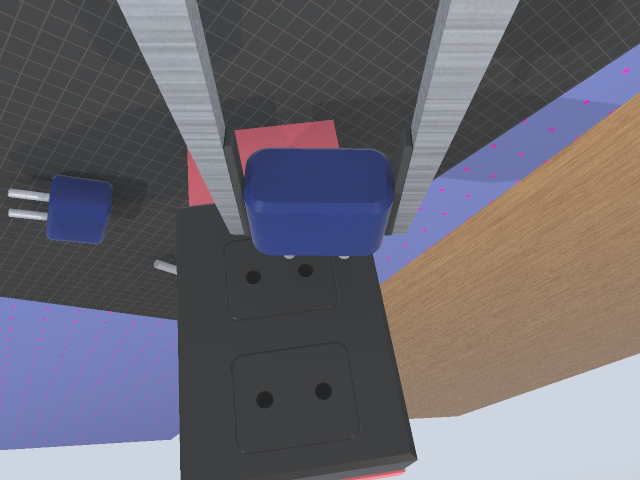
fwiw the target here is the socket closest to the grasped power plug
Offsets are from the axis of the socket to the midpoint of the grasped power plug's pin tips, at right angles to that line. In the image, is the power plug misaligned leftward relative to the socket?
No

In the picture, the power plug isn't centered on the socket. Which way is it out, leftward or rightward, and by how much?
Rightward, 13.6 mm

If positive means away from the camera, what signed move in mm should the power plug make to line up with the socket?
-2.1 mm

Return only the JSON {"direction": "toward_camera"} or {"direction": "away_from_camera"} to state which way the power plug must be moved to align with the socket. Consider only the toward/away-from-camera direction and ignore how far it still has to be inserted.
{"direction": "toward_camera"}

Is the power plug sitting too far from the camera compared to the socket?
Yes

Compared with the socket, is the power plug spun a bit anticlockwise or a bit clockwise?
clockwise

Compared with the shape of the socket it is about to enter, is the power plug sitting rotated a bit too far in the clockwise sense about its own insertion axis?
Yes

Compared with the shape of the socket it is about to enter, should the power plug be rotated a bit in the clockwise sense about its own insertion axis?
No
